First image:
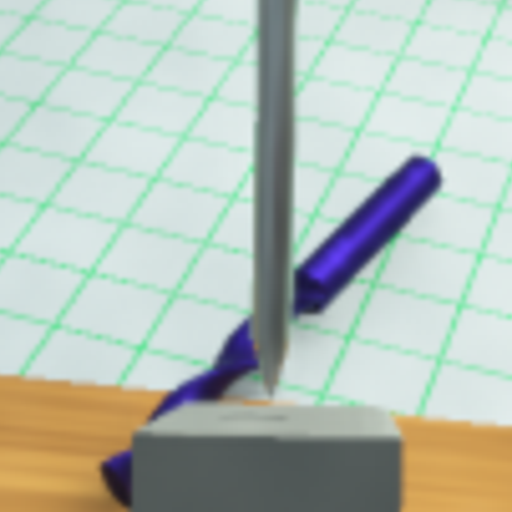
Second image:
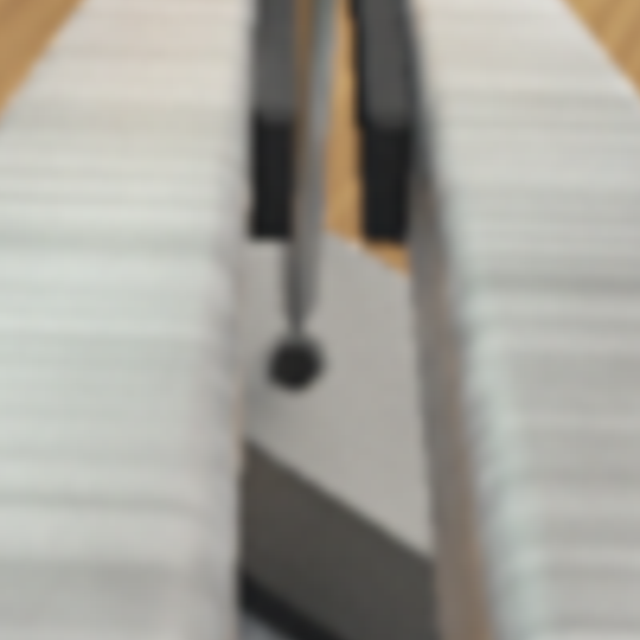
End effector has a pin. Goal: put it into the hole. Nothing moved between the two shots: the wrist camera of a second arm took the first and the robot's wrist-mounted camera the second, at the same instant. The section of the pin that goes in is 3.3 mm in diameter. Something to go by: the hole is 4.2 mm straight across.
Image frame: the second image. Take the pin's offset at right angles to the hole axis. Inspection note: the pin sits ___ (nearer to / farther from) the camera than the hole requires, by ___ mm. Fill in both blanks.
Farther from, 2 mm
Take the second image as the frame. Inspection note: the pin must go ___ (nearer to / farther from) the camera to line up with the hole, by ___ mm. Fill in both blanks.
Nearer to, 2 mm
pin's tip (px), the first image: (270, 397)
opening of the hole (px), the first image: (251, 416)
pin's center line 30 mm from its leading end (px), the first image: (276, 24)
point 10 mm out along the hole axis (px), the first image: (253, 292)
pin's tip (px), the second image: (295, 332)
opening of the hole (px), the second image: (293, 362)
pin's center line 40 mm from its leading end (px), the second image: (314, 23)
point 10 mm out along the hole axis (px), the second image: (298, 295)
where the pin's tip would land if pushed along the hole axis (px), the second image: (295, 341)
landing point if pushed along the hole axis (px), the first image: (270, 416)
